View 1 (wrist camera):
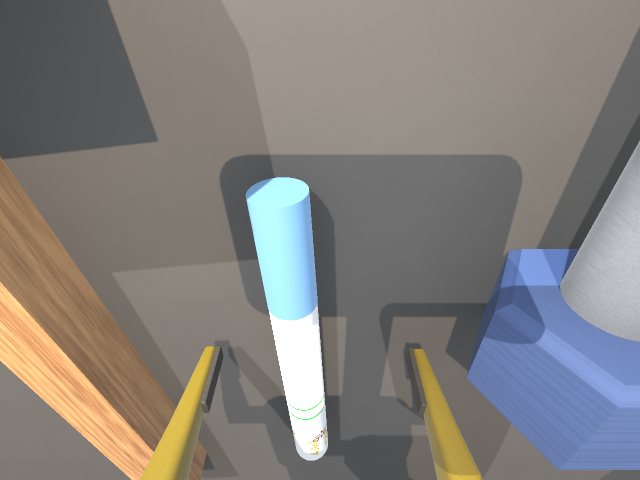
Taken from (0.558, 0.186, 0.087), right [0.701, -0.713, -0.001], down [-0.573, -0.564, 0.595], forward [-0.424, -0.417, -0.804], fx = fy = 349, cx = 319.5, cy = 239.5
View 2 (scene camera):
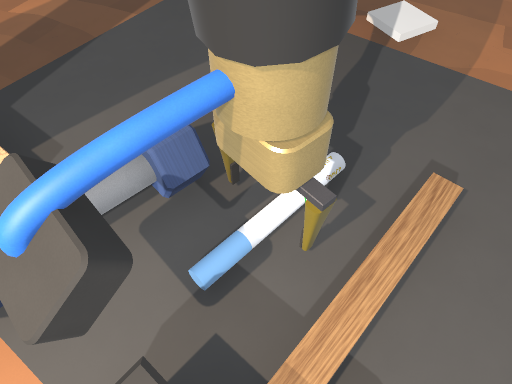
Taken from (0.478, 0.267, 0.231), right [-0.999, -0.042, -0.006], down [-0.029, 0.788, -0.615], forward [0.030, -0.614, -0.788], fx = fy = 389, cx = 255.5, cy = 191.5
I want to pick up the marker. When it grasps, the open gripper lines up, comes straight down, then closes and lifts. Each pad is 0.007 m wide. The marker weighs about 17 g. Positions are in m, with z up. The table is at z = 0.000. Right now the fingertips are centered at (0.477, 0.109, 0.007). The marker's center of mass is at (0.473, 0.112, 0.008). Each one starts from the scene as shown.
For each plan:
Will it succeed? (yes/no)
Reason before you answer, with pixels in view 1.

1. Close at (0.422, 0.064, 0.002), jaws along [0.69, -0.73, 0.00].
Open fingertips: (233, 429) and (370, 431)
Their height above the table: 0.002 m
Way in: clear.
The fingers overlap it by 0.014 m from their tips.
Width at the pads: 0.015 m
Once gripped, the pads press on it head-on.
Weight: about 17 g
Center of mass: (300, 356), 0.070 m horizontally from the middle of where it's gripped
The pads can hold that.
Answer: yes

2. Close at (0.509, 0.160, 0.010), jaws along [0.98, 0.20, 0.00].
Open fingertips: (211, 302) and (334, 118)
Their height above the table: 0.010 m
Way in: clear.
The fingers overlap it by 0.006 m from their tips.
They only catch its edge, so the first finger pushes it aside.
Answer: no
